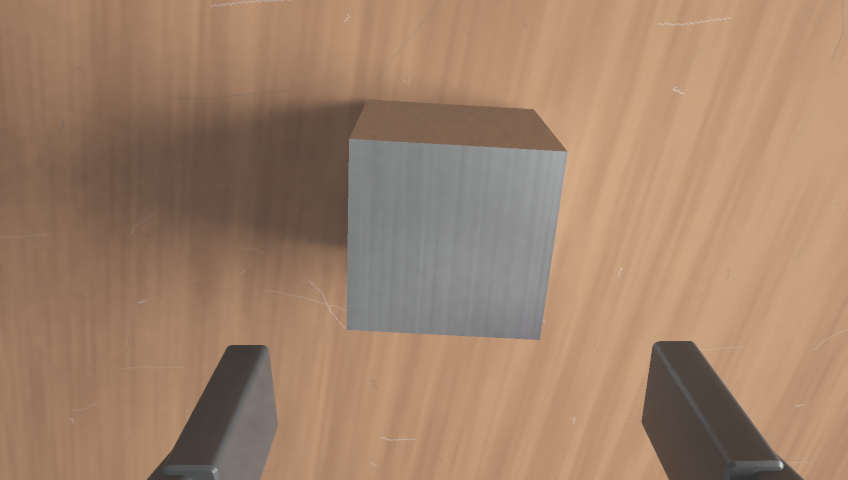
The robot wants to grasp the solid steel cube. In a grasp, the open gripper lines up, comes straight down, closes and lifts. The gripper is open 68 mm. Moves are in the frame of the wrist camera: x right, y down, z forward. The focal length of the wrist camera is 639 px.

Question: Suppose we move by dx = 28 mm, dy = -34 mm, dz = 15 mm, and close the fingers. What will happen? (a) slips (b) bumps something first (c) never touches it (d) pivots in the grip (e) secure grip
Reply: b
